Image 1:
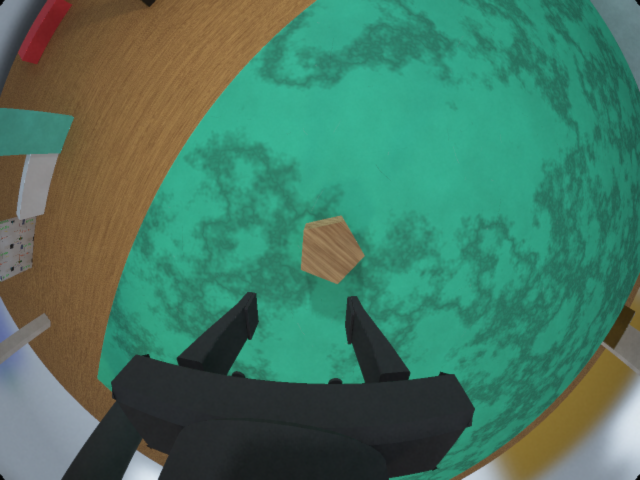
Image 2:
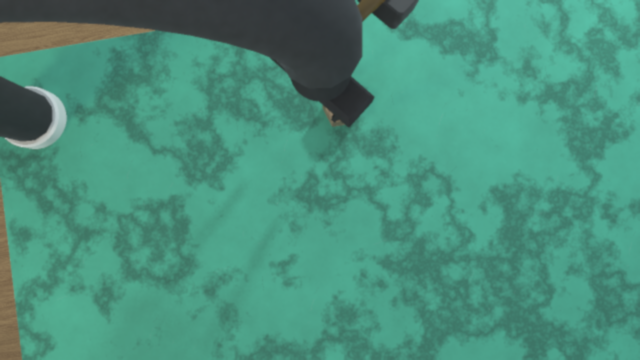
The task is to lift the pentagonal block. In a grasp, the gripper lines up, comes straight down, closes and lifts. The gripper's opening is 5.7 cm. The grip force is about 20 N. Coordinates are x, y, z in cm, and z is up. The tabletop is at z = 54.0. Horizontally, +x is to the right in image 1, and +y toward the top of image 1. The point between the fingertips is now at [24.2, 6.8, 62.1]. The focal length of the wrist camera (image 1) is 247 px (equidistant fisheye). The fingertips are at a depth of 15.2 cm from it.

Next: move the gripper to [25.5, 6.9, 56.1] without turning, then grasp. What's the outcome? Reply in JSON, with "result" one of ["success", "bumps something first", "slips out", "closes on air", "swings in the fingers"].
{"result": "success"}
